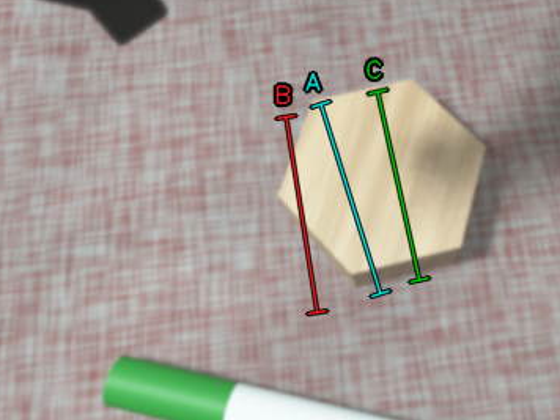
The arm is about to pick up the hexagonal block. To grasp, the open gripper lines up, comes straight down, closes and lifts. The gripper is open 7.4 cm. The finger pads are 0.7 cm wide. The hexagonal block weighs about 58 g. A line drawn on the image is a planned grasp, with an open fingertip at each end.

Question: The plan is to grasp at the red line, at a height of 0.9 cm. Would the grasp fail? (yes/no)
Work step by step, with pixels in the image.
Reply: Open fingertips: (286, 117) and (317, 312)
Way in: clear.
The fingers overlap it by 2.0 cm from their tips.
They meet a corner or a slope.
That's too steep for friction to hold.
Answer: yes
